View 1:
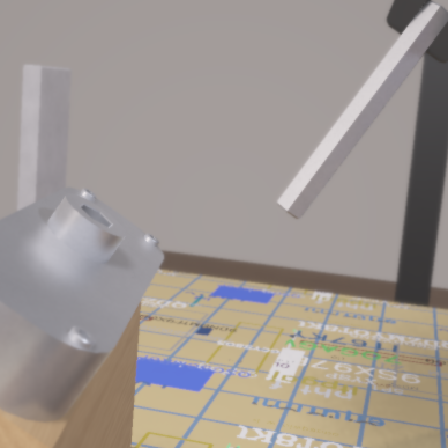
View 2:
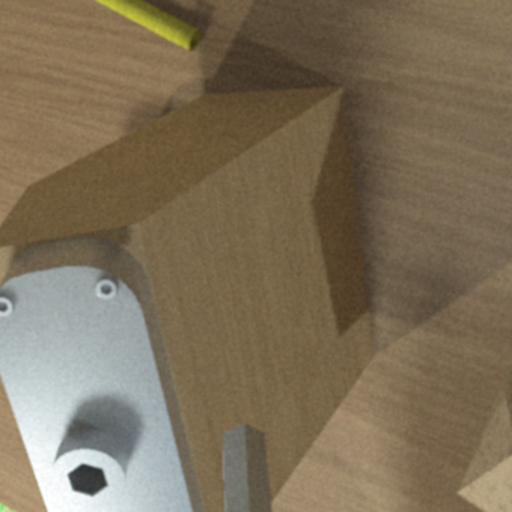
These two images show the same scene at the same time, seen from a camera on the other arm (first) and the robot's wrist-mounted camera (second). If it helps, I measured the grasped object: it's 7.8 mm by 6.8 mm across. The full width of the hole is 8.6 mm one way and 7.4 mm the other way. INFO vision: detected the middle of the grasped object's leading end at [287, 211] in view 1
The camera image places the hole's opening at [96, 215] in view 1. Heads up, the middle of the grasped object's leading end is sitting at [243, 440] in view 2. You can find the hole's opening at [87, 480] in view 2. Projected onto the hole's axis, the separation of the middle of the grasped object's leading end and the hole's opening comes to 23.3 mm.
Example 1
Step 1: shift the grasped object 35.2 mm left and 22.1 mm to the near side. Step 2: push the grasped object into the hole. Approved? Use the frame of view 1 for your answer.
No. Roll the grasped object 10° counterclockwise, as seen from its rear end. Then make that move, and push it straight in.
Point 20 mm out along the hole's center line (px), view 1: [148, 140]
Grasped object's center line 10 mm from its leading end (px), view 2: [245, 479]
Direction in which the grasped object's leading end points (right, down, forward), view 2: [0.00, -0.43, 0.90]
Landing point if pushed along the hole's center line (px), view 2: [239, 368]
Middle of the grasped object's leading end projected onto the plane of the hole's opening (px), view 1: [231, 286]
